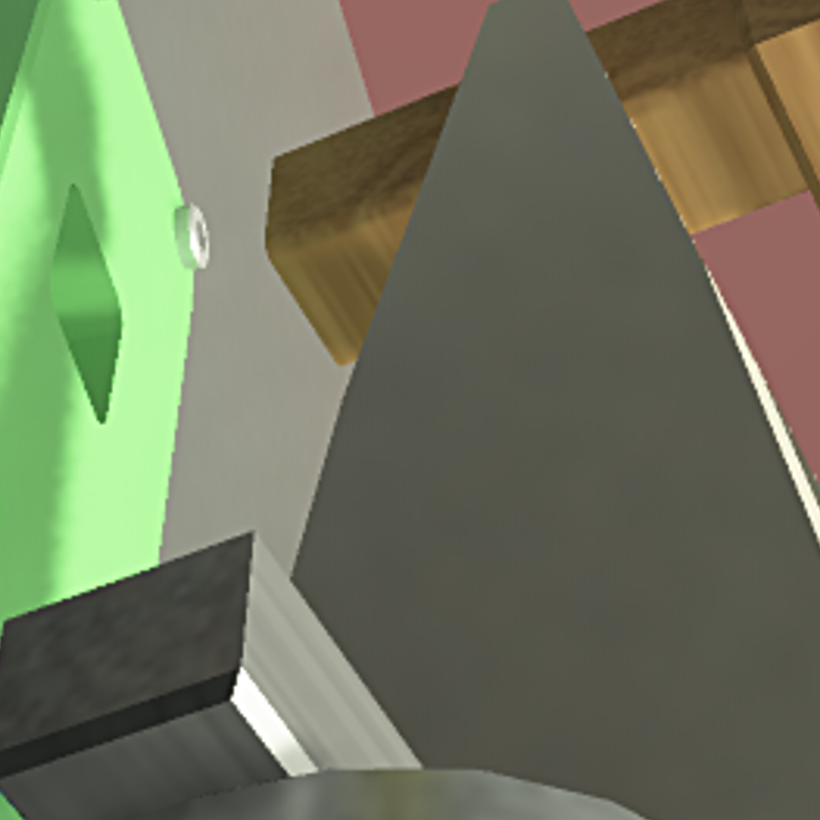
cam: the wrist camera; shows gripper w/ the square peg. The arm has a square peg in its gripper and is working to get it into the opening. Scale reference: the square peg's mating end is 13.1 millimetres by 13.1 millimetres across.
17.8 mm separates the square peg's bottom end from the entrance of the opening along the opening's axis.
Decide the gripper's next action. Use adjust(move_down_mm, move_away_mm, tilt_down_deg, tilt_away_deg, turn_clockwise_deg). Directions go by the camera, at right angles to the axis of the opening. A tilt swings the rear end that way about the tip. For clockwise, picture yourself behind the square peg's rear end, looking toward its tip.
adjust(0.2, -0.2, 10, 9, 0)
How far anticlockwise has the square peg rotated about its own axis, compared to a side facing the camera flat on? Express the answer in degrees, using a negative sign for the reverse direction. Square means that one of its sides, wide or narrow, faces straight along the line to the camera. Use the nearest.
34
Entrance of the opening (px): (88, 302)
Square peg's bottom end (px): (307, 260)
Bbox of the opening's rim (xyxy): [46, 172, 125, 437]
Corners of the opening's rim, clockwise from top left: (73, 172), (125, 315), (103, 437), (46, 288)
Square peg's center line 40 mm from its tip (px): (790, 71)
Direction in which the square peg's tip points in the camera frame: [-0.90, 0.38, 0.21]
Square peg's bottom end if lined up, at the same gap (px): (307, 262)
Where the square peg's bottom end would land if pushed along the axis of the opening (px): (88, 300)
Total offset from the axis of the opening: 0.0003 m
